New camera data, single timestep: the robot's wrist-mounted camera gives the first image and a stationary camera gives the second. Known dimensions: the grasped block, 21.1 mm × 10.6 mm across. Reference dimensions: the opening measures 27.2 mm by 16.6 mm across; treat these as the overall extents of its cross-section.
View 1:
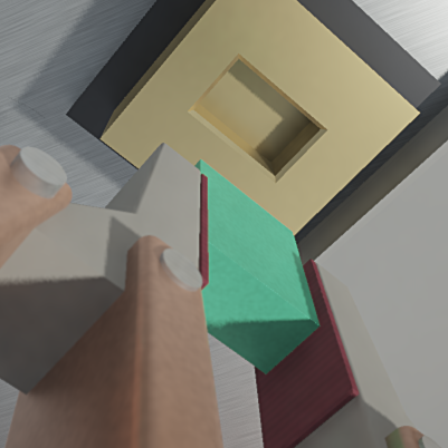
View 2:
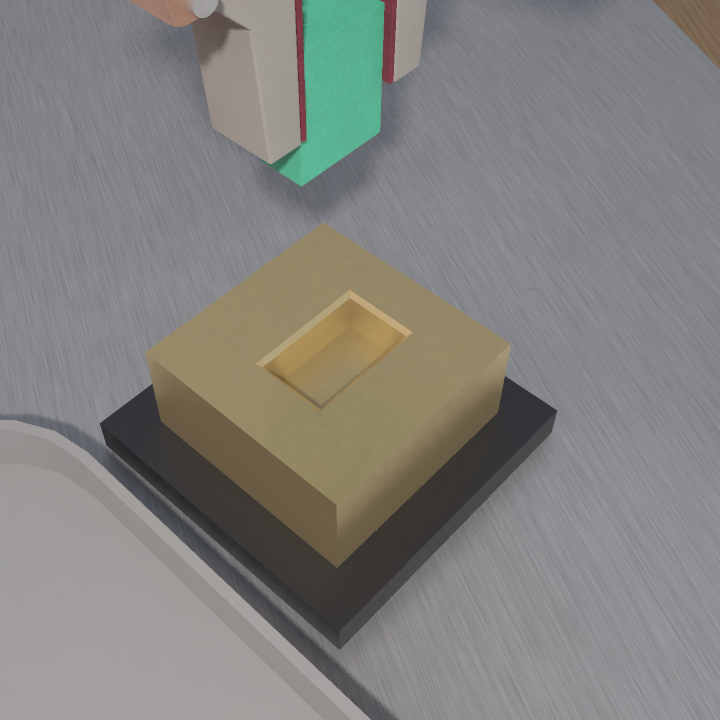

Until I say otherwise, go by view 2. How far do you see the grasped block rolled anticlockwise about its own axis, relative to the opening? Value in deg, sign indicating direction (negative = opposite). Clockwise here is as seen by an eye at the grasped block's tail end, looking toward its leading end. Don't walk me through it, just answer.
0

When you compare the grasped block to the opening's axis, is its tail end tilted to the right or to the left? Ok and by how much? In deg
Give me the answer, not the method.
0 deg

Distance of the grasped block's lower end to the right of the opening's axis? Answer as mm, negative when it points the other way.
-2

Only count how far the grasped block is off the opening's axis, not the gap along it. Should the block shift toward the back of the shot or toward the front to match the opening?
Toward the front

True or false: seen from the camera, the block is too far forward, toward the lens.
False
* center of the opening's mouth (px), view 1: x=257, y=120
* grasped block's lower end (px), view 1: x=227, y=217
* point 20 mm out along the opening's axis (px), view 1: x=265, y=148
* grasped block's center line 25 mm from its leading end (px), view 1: x=233, y=299
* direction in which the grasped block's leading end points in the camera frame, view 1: [0.02, -0.36, 0.93]
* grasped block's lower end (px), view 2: x=320, y=146
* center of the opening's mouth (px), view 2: x=335, y=347
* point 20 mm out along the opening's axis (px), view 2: x=335, y=283
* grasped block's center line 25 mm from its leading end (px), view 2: x=318, y=26
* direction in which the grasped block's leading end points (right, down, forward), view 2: [-0.01, 0.64, 0.77]
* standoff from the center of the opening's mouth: 47 mm
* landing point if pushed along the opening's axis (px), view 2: x=324, y=315
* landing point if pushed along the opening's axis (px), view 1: x=220, y=132
